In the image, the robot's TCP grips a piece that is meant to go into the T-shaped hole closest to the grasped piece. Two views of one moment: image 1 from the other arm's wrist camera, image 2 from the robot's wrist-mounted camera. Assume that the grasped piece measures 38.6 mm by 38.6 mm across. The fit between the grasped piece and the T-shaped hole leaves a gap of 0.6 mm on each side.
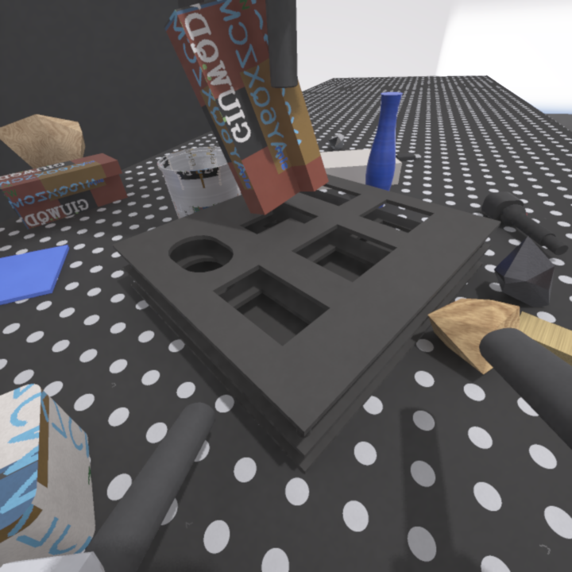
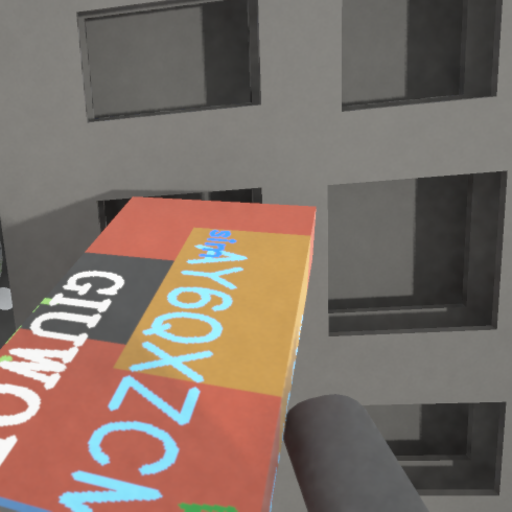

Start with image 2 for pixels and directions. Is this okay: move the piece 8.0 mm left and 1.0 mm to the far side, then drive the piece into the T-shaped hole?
No. Tilt the piece's tail end 17 degrees right and 8 degrees to the near side, pivoting on its tip. Roll it 3 degrees counterclockwise, as seen from its tail end. Then make that move, and guide it straight in.

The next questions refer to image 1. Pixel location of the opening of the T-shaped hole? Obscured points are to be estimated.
(273, 217)

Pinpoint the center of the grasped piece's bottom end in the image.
(282, 197)

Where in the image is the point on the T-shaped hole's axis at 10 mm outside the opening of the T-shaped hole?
(271, 202)

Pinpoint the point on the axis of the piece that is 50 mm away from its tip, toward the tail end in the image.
(246, 103)

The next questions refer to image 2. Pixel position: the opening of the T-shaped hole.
(182, 272)

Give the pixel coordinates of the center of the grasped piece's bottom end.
(218, 280)

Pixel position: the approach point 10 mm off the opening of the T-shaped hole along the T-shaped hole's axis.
(183, 284)

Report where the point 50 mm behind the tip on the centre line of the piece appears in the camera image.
(158, 425)

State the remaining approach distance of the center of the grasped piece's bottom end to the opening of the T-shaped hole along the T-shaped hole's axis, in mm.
14.7 mm

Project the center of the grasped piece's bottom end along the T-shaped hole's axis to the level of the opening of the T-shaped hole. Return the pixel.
(213, 262)

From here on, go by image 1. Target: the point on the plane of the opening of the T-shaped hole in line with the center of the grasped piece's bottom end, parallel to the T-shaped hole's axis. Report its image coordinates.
(284, 220)
